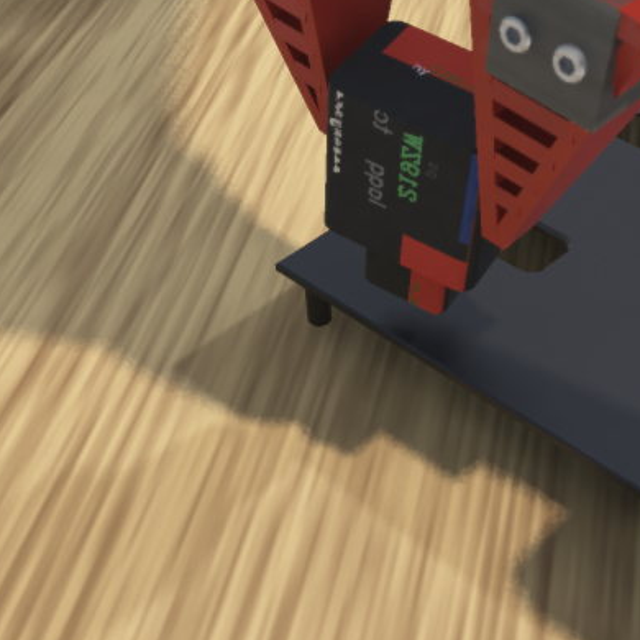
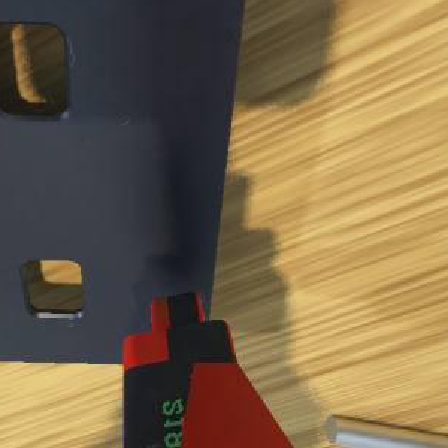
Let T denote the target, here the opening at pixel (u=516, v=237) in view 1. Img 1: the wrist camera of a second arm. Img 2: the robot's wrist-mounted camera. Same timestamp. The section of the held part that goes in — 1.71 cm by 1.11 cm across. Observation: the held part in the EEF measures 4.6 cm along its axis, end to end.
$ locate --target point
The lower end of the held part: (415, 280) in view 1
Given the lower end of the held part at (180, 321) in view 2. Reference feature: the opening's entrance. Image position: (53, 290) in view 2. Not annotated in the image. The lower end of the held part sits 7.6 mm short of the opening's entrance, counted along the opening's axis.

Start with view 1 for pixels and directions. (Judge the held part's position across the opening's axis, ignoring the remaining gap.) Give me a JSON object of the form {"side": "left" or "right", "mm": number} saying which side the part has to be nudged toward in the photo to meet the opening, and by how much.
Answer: {"side": "right", "mm": 19.3}
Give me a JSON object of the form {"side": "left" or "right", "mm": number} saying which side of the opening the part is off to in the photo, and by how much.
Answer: {"side": "left", "mm": 19.3}
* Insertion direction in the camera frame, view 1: [-0.05, 0.72, 0.69]
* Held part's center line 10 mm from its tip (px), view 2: (185, 358)
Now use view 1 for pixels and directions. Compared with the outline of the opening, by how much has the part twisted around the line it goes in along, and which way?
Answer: Anticlockwise, 13°.
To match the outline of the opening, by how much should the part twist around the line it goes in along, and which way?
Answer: Clockwise, 13°.
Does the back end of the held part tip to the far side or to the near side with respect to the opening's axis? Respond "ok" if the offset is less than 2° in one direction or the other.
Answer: Near side
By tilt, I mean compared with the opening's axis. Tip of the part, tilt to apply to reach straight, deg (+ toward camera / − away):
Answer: 8°
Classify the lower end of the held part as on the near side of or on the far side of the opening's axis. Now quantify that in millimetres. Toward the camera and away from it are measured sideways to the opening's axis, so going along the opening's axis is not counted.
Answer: 23.4 mm to the near side
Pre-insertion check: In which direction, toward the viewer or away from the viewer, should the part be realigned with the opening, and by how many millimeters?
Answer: Away from the viewer, 23.4 mm
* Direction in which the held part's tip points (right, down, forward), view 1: [-0.15, 0.62, 0.77]
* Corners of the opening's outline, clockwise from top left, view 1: (458, 232), (500, 203), (574, 242), (533, 274)
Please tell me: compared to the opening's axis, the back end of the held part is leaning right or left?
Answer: Right
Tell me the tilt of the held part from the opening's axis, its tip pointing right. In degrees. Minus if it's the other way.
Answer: -5
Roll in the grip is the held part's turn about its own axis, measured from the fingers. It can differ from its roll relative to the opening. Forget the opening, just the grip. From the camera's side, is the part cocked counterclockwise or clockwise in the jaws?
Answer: counterclockwise
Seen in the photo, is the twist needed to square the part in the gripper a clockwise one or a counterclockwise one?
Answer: It's a clockwise twist.
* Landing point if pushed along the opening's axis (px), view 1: (415, 310)
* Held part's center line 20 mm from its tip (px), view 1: (424, 203)
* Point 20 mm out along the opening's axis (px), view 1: (521, 156)
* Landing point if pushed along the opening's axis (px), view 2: (179, 293)
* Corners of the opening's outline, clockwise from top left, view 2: (21, 262), (79, 263), (83, 316), (29, 315)
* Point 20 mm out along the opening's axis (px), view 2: (38, 370)
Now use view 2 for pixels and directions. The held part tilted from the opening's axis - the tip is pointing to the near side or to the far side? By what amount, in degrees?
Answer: 9° to the far side
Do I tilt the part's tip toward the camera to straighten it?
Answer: Yes.
